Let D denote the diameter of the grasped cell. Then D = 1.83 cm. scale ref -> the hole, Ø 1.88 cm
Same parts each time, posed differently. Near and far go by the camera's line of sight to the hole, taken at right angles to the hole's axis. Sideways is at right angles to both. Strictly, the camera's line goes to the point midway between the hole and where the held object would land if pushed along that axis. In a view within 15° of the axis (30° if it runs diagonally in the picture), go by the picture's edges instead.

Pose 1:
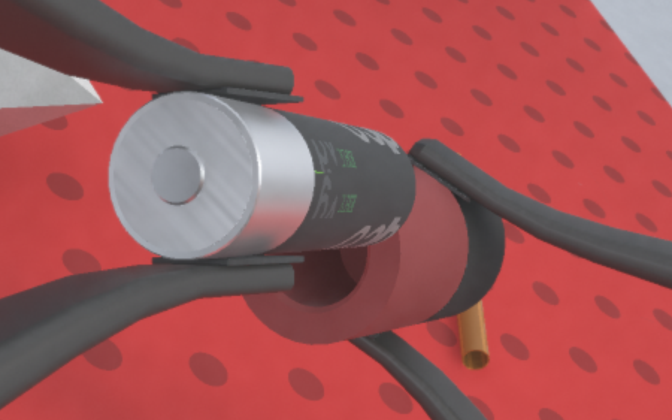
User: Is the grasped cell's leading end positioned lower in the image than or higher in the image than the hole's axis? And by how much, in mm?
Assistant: 9.7 mm higher

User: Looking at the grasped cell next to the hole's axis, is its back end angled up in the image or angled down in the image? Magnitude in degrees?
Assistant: 0°

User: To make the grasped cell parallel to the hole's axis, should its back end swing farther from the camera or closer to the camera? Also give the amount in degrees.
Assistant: 8° farther

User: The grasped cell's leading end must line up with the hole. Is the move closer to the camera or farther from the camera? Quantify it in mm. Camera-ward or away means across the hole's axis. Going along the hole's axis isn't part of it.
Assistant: 11.6 mm farther

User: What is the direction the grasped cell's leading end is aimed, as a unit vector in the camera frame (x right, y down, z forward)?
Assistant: [0.38, 0.01, 0.93]

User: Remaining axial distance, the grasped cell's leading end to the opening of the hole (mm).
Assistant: 6.2 mm

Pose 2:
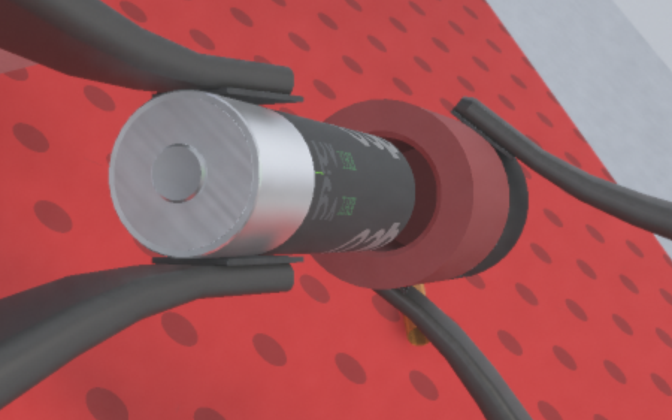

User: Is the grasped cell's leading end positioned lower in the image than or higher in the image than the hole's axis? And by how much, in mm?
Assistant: 0.1 mm lower

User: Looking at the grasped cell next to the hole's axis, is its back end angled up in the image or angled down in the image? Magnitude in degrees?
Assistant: 0°

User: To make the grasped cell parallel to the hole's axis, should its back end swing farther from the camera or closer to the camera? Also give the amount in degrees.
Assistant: 0°

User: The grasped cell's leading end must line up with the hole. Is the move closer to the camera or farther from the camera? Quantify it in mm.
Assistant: 0.0 mm

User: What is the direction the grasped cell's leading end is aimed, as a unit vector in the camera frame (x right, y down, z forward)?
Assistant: [0.38, 0.02, 0.93]

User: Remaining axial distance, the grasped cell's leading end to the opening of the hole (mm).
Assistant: 11.3 mm

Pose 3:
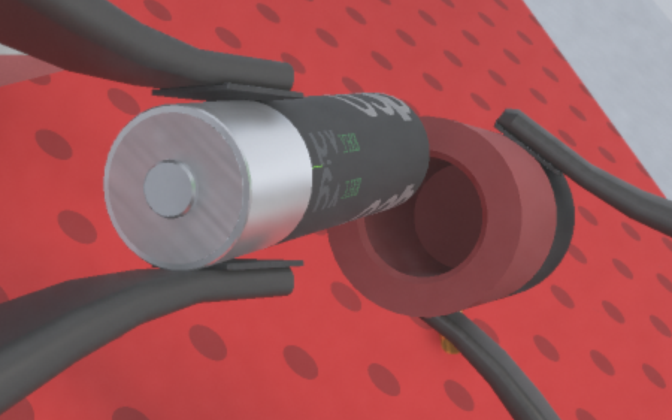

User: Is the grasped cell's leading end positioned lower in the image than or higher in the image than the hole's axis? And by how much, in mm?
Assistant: 9.4 mm higher

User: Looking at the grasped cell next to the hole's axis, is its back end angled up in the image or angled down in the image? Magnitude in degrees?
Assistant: 6° down

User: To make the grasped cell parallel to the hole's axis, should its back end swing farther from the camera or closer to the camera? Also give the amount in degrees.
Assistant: 1° closer

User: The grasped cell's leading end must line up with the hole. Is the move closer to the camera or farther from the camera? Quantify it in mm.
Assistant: 7.4 mm closer

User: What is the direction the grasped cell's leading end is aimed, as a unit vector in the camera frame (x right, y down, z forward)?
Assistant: [0.42, -0.10, 0.90]

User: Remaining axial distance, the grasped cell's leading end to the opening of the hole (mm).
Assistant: 3.3 mm

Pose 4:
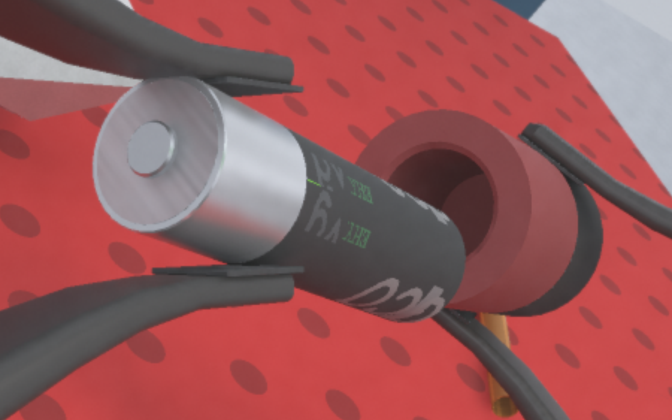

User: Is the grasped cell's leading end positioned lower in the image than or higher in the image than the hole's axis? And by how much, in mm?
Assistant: 9.5 mm lower

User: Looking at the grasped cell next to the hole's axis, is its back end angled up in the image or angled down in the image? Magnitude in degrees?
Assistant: 5° up

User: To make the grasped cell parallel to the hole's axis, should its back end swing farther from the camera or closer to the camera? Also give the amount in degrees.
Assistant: 7° closer

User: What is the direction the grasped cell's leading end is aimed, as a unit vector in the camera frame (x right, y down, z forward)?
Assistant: [0.54, 0.23, 0.81]

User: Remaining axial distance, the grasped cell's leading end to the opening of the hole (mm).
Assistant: 8.6 mm

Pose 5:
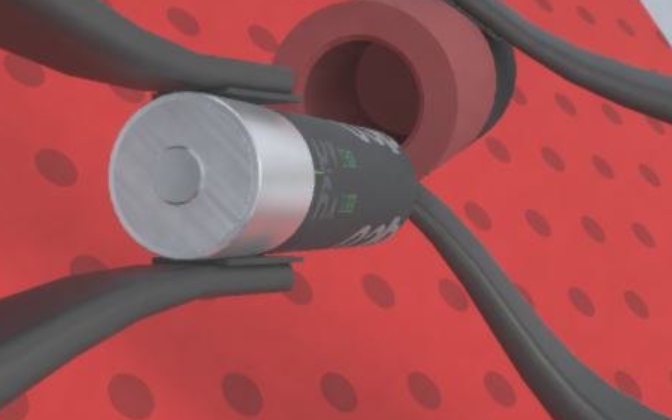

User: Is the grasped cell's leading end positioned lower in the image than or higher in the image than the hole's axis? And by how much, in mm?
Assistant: 11.9 mm lower

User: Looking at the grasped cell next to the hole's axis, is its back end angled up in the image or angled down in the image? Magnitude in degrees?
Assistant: 10° up

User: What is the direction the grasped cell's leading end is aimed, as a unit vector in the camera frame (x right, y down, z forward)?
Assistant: [0.38, 0.01, 0.93]

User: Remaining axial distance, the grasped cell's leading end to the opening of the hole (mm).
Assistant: 3.0 mm

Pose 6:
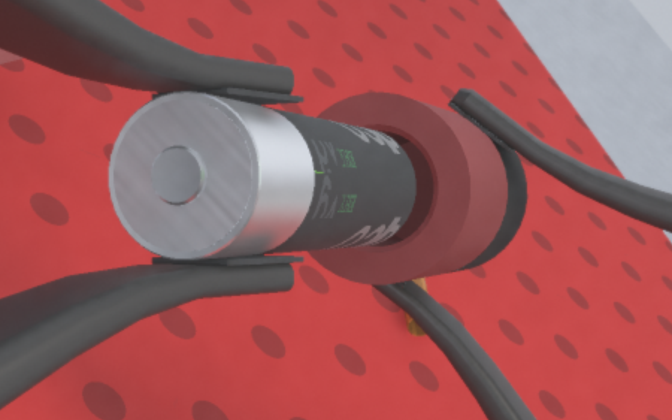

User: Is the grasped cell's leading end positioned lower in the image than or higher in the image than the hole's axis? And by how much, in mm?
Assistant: 0.0 mm

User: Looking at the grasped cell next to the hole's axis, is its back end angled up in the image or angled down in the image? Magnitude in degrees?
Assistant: 0°

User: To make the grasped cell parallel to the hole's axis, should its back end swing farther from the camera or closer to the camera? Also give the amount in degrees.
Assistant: 0°

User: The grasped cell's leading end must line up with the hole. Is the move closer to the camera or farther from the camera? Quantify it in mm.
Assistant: 0.0 mm

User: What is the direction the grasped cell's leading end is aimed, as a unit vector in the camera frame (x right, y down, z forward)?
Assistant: [0.38, 0.01, 0.93]

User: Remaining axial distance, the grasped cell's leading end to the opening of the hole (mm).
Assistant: 8.7 mm

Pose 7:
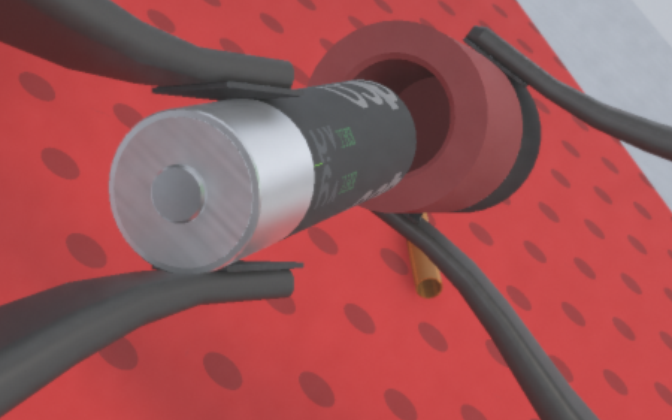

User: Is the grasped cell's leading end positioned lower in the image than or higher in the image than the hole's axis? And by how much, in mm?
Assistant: 4.6 mm lower

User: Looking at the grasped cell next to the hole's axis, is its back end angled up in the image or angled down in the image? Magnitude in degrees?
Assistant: 8° down

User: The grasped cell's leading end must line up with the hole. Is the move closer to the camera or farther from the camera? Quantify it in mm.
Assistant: 1.3 mm closer

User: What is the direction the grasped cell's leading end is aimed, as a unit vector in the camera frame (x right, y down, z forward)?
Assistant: [0.38, -0.14, 0.92]

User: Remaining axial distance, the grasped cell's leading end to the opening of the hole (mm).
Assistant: 10.3 mm

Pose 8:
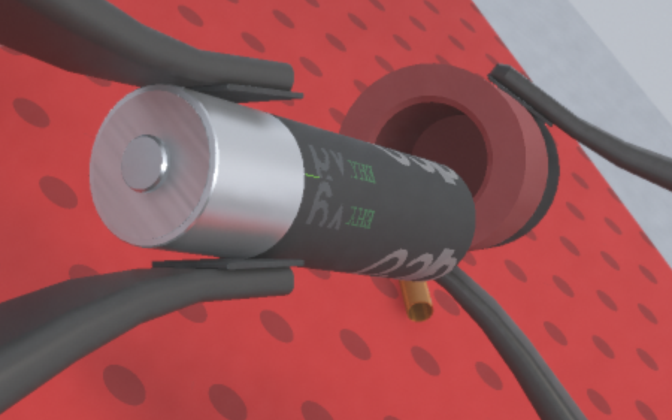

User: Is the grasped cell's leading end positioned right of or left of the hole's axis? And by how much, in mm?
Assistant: 1.4 mm right

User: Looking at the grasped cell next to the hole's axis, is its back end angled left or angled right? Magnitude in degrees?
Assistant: 15° left

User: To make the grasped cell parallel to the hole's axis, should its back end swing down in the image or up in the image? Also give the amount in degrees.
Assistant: 6° down

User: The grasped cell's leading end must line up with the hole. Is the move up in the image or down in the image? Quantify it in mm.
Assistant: 9.8 mm up

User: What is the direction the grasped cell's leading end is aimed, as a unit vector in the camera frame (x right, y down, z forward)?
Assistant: [0.57, 0.11, 0.81]

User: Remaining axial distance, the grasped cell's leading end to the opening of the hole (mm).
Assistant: Hard to tell from nearly end-on: about 0 to 20 mm. A look from the side would help.
